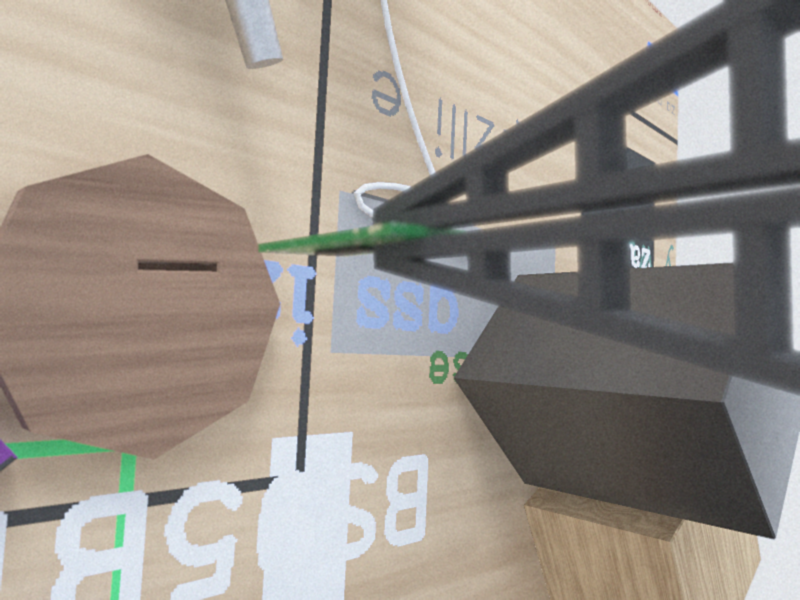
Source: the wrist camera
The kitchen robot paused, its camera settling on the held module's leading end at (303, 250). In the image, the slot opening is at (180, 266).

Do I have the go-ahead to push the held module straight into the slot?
Yes. It's lined up and straight, so slide it straight in.
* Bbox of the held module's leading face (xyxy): [257, 243, 344, 256]
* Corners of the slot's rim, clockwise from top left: (138, 261), (217, 263), (218, 271), (139, 270)
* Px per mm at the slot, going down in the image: 3.9
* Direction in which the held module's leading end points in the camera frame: [-0.70, 0.02, 0.71]
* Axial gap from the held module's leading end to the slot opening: 53.7 mm
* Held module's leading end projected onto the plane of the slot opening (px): (180, 266)
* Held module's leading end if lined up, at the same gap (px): (303, 250)
